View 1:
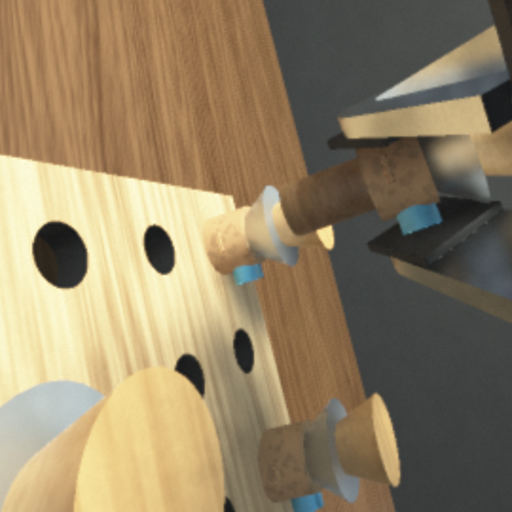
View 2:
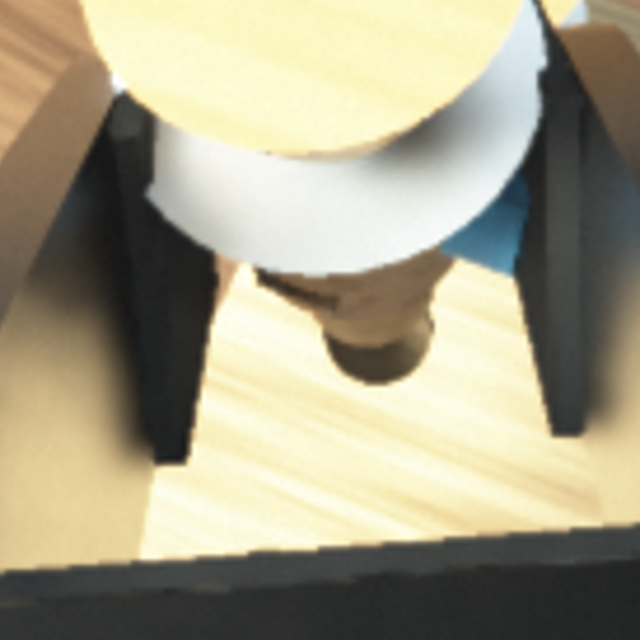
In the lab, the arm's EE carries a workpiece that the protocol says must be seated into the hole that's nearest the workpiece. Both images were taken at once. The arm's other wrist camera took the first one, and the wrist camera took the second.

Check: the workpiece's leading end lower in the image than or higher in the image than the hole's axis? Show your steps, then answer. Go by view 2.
Tip at (369, 277), hole at (377, 327)
Gap along the axis ≈ 37.9 mm
Pushed straight in, it lands at (379, 374)
Its miss has a component of 46.9 px down in the image
Scale that way ≈ 8.64 px/mm
Offset = 46.9 / 8.64 = 5.4 mm
Answer: lower
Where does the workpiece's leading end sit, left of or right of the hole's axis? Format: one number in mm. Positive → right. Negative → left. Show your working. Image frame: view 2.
Tip at (369, 277), hole at (377, 327)
Gap along the axis ≈ 37.9 mm
Pushed straight in, it lands at (379, 374)
Its miss has a component of 2.1 px right
Scale that way ≈ 8.33 px/mm
Offset = 2.1 / 8.33 = 0.3 mm
Answer: 0.3
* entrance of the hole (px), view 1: (160, 249)
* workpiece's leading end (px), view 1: (290, 211)
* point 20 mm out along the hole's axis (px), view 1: (229, 226)
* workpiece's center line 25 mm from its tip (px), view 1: (390, 174)
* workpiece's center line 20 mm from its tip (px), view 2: (353, 196)
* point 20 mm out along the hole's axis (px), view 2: (373, 277)
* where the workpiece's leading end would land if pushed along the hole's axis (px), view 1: (150, 258)
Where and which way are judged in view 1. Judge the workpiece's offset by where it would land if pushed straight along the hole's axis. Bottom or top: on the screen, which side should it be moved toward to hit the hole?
top
